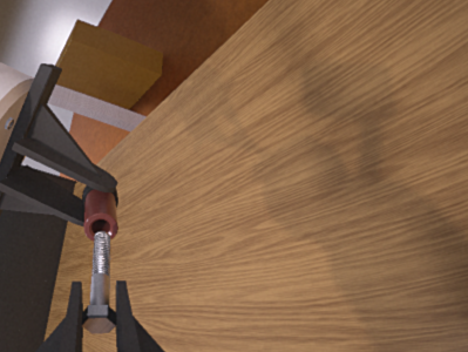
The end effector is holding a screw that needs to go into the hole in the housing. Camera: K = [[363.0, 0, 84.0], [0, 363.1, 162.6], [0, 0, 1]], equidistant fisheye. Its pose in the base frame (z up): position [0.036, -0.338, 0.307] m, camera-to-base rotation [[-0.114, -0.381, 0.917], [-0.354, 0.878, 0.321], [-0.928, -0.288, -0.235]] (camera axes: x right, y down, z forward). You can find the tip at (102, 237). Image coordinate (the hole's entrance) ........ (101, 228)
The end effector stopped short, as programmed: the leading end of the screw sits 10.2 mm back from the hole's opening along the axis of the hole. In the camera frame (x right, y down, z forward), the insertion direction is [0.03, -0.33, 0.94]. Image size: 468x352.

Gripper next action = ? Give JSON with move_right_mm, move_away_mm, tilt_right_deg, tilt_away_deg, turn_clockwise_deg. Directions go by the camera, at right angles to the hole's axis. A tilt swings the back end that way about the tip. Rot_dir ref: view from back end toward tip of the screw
{"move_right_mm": -0.5, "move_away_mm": 2.3, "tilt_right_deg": 3, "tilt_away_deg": -12, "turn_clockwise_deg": 0}
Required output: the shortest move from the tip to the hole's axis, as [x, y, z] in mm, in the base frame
[-0.1, 2.3, -0.5]
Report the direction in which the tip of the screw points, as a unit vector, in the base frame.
[0.97, -0.21, -0.11]
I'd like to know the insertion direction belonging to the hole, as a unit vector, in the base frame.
[0.99, 0.00, -0.15]
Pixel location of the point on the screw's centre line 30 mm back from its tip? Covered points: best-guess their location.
(99, 306)
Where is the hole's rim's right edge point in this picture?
(110, 228)
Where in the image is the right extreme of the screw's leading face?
(110, 237)
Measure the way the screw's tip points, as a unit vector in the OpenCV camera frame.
[0.07, -0.52, 0.85]
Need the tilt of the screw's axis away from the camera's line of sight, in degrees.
43°
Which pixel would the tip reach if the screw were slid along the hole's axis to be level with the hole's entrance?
(102, 223)
